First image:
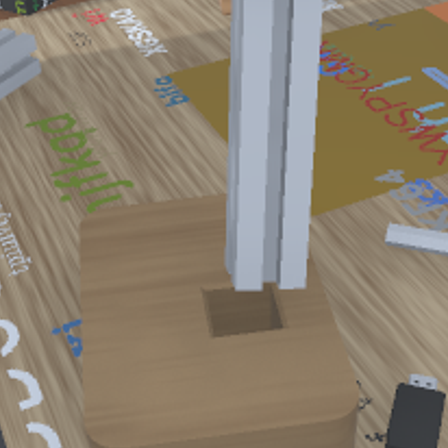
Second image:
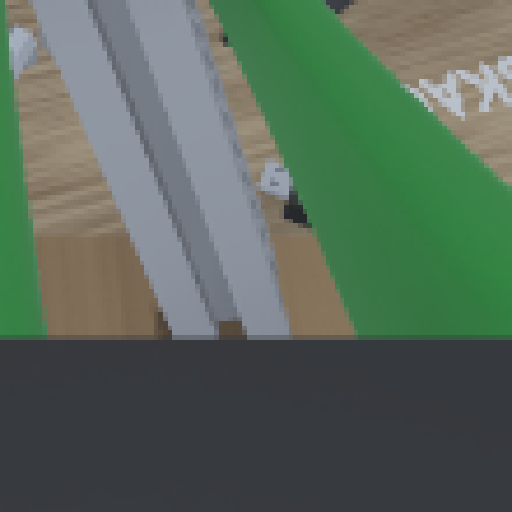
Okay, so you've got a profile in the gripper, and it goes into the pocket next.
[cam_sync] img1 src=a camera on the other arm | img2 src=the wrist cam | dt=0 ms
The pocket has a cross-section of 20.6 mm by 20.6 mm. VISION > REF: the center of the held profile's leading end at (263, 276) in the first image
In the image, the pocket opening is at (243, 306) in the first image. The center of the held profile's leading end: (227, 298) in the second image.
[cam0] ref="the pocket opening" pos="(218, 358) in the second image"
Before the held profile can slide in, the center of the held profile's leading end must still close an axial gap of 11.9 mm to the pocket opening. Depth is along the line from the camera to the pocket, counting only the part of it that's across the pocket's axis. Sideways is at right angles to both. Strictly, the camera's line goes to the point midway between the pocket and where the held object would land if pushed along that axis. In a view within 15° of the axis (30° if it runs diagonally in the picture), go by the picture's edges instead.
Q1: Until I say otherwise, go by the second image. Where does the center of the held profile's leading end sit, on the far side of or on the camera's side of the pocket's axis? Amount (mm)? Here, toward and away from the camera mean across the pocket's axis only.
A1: 6 mm to the far side
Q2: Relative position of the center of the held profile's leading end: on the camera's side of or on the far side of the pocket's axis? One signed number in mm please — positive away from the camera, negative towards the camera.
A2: 6
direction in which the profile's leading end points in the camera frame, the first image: [-0.01, 0.93, 0.36]
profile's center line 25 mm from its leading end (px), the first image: (267, 194)
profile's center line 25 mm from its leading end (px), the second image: (200, 223)
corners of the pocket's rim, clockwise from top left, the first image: (205, 287), (270, 279), (283, 325), (214, 334)
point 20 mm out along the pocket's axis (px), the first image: (241, 255)
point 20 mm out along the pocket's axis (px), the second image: (234, 310)
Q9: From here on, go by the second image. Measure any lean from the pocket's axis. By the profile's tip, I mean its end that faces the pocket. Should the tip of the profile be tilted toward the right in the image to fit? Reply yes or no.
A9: no
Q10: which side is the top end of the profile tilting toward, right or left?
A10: left
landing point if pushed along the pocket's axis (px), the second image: (218, 326)
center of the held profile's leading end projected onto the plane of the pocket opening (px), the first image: (264, 305)
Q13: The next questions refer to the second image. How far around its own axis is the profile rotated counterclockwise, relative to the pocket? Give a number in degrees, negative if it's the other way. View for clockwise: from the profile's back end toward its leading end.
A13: 0
